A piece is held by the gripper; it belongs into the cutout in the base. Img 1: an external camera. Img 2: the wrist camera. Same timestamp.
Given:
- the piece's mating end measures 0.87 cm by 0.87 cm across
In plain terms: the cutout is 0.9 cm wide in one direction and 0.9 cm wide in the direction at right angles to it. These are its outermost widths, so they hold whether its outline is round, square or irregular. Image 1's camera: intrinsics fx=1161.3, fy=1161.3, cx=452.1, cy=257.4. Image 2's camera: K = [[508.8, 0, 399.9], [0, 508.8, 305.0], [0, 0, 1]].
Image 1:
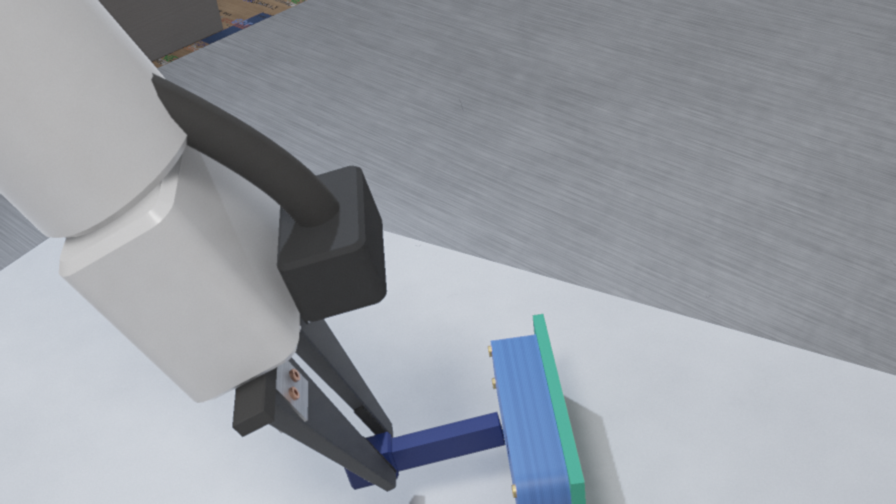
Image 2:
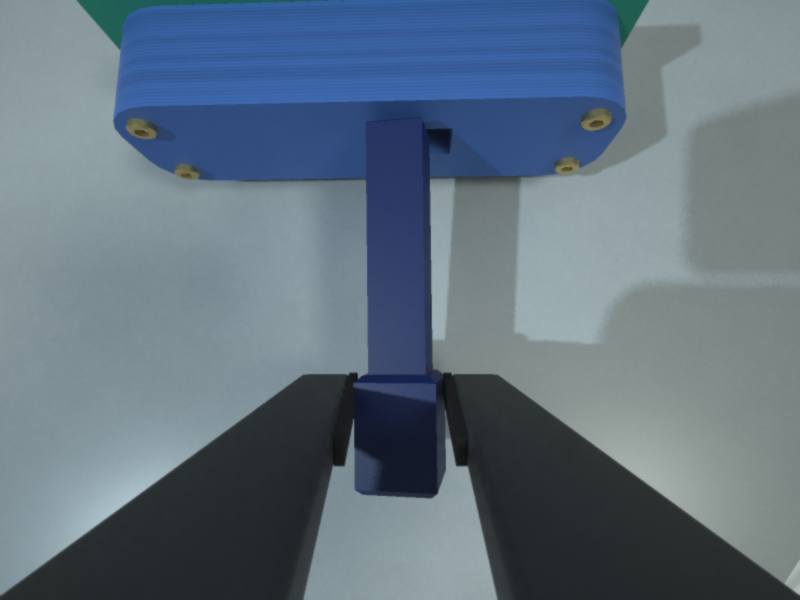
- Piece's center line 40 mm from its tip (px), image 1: (391, 455)
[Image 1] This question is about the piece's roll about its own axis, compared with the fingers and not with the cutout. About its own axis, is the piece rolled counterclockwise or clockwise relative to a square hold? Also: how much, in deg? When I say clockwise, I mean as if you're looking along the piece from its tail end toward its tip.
Counterclockwise, 11 degrees
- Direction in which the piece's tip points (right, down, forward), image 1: [0.97, -0.25, -0.07]
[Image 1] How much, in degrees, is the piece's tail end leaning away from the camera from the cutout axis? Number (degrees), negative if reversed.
5
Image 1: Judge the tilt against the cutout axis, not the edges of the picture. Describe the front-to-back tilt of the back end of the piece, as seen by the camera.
Leaning away from the camera
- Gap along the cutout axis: 1.2 mm
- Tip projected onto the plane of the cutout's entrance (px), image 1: (505, 427)
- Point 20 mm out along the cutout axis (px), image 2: (426, 254)
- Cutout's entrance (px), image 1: (508, 450)
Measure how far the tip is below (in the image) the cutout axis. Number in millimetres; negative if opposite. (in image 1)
-7.8
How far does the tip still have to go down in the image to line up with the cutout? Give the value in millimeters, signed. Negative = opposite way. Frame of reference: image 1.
7.8
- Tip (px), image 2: (398, 129)
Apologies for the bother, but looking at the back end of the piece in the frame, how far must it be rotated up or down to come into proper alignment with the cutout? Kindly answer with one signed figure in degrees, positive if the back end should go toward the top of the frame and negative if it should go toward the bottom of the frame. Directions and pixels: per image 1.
+6°
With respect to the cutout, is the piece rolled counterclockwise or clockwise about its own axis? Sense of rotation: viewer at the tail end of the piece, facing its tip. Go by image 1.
Counterclockwise
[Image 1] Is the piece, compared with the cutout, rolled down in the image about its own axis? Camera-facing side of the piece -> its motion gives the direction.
No
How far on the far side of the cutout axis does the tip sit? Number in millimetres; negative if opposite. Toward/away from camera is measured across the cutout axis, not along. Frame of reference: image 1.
-1.6
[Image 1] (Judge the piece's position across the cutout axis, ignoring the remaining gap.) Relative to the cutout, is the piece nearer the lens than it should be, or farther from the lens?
Nearer
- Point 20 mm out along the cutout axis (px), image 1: (451, 457)
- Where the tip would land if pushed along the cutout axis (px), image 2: (398, 122)
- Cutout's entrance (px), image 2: (425, 142)
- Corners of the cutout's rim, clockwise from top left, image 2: (398, 129), (452, 128), (449, 153), (400, 154)
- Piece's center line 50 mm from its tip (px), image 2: (402, 444)
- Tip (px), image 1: (501, 428)
